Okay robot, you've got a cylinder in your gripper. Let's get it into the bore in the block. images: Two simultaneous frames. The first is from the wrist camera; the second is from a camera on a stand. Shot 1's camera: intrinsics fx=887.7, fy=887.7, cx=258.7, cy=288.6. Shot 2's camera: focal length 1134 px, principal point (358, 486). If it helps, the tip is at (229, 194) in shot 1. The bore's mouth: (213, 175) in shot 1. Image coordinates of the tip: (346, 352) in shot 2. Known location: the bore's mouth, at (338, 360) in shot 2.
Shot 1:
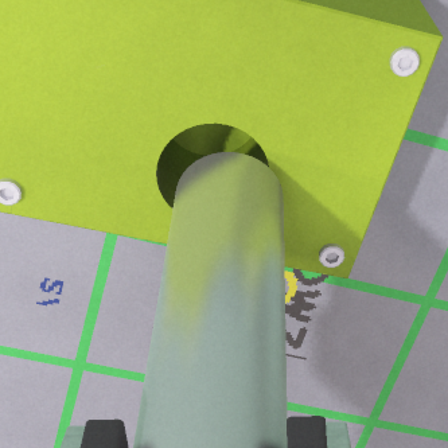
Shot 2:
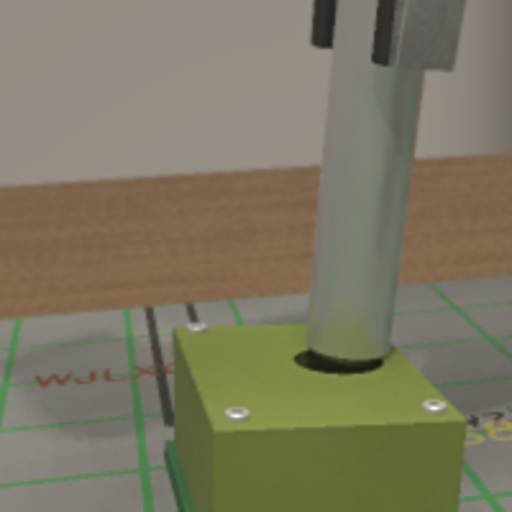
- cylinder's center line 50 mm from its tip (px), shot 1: (216, 372)
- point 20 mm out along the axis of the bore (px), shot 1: (214, 231)
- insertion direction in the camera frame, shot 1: [-0.06, -0.58, 0.81]
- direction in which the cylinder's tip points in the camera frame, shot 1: [0.01, -0.61, 0.79]
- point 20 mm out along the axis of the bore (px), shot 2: (342, 277)
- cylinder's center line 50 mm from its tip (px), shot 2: (370, 140)
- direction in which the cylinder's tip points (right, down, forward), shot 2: [-0.11, 0.89, 0.44]
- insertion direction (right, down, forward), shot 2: [-0.05, 0.92, 0.40]
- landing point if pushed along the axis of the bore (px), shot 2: (346, 355)
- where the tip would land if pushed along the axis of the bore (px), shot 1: (229, 192)
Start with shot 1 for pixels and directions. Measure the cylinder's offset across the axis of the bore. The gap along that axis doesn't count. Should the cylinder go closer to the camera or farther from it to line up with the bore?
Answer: Closer
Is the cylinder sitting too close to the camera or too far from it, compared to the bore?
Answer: Too far
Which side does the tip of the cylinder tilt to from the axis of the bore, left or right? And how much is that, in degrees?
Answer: right, 4°
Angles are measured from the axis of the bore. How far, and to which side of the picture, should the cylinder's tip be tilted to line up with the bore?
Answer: 4° to the left
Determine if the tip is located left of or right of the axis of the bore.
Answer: right
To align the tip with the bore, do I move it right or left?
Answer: left
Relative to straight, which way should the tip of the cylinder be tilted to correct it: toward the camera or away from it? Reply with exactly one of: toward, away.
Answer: away
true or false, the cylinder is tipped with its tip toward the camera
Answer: true
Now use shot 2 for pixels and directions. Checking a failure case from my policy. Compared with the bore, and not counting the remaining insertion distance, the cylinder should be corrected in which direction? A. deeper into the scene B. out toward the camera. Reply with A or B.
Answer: B
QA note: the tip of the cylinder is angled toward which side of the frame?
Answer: Left
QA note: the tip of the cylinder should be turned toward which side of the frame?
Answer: Right
